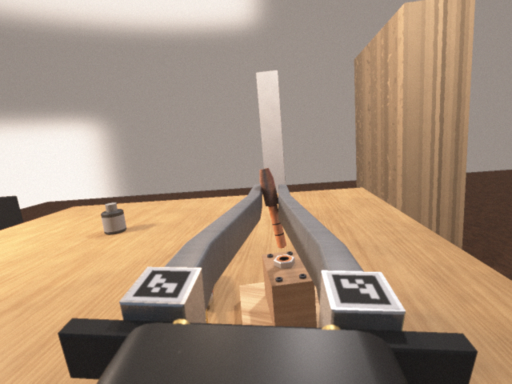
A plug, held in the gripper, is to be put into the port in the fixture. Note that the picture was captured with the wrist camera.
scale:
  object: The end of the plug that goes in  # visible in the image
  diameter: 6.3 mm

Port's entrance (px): (284, 258)
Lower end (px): (282, 247)
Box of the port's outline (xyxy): [279, 256, 289, 260]
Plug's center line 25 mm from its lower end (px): (274, 211)
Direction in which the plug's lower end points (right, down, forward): [0.23, 0.97, 0.10]
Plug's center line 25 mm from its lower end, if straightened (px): (279, 211)
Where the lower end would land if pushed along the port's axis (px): (283, 257)
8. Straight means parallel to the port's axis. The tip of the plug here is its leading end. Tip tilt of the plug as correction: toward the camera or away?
As correction, the tip should be tilted 4° away from the camera.
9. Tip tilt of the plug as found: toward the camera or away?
As found, the tip is tilted 4° toward the camera.
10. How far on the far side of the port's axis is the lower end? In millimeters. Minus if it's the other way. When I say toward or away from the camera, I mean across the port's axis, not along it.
1.9
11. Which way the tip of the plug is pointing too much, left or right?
It points too much to the right.
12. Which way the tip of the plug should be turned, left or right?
It should be turned to the left.
